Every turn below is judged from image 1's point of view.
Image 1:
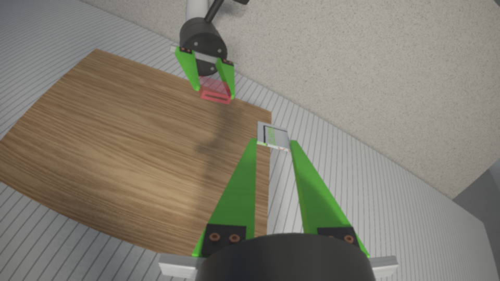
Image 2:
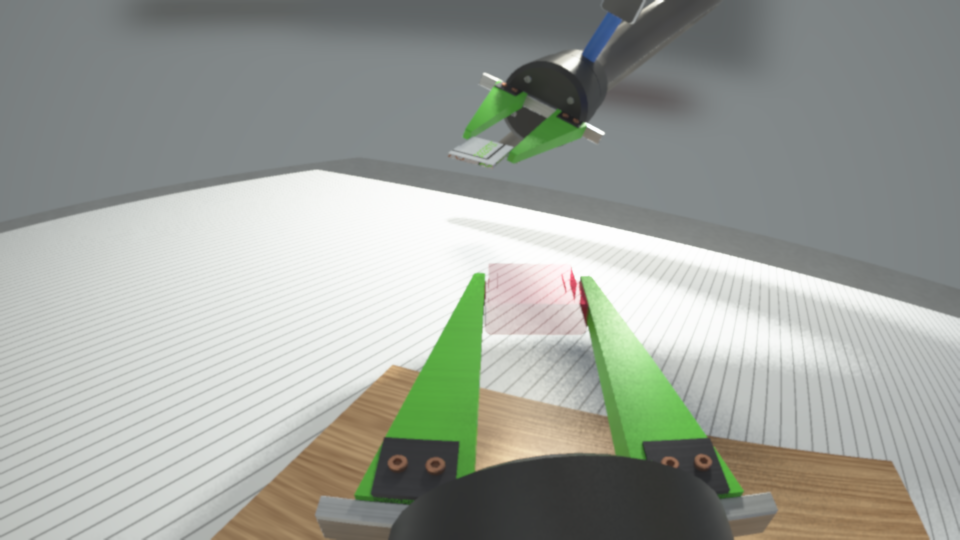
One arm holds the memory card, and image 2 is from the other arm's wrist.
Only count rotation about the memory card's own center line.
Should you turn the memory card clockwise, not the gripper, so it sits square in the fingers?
no
